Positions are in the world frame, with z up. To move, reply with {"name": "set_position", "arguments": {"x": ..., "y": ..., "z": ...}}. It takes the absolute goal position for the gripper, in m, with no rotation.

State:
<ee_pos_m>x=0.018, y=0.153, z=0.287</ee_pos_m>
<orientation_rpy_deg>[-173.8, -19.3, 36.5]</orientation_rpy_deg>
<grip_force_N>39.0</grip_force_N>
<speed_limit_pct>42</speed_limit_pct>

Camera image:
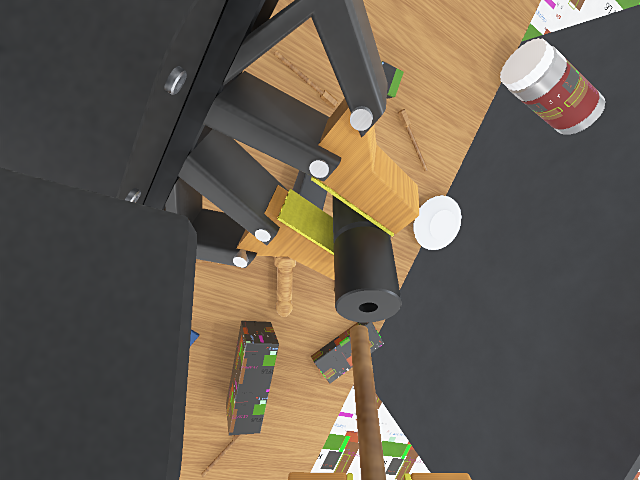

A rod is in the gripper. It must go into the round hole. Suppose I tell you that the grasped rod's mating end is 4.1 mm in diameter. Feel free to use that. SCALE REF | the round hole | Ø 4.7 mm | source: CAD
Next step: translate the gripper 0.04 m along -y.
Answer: {"name": "set_position", "arguments": {"x": 0.018, "y": 0.113, "z": 0.287}}
